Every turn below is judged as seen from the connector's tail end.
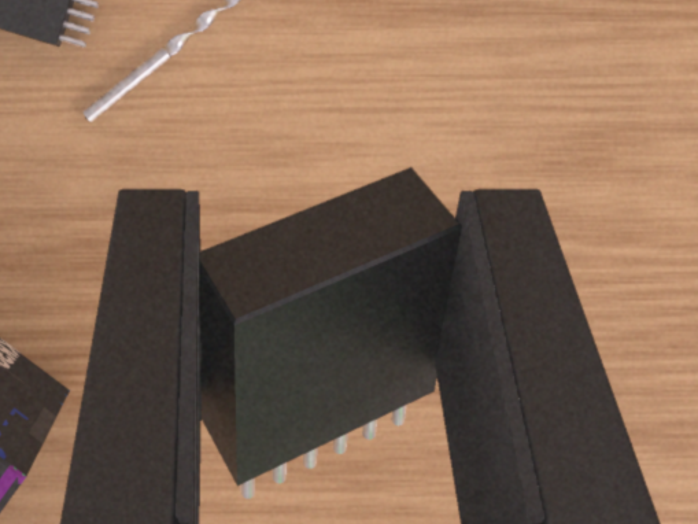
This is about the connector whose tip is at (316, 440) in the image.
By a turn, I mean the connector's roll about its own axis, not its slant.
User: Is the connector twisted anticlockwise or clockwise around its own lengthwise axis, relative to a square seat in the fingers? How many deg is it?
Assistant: Anticlockwise, 26°
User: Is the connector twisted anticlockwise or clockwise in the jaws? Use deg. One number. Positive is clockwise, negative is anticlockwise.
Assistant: -26
